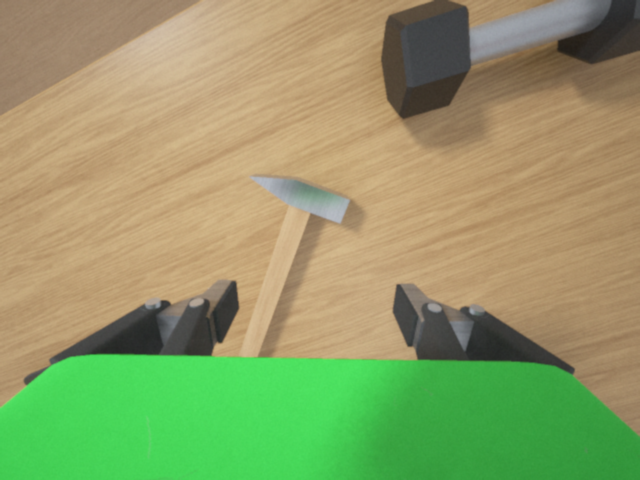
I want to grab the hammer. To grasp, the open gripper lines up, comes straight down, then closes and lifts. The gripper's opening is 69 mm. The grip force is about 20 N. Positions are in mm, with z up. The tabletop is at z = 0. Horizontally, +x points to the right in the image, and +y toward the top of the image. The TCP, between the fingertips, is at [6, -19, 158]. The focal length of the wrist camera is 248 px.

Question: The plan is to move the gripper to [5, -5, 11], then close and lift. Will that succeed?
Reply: No

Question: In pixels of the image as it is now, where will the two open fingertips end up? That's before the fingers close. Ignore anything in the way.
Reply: [282, 197] and [352, 199]
